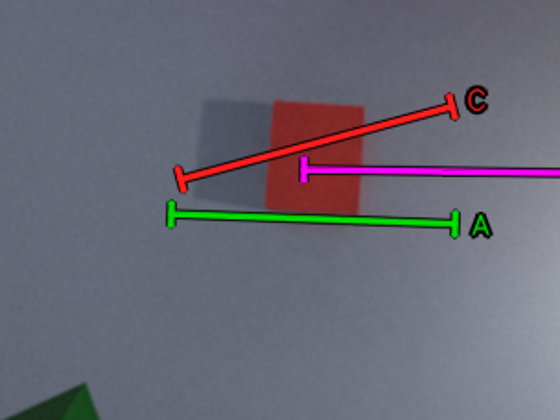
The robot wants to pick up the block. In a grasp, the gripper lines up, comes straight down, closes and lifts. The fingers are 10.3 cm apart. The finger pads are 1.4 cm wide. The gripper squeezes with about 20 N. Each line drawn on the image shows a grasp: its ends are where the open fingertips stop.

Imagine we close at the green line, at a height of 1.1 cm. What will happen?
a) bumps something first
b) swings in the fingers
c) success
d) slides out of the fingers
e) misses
c
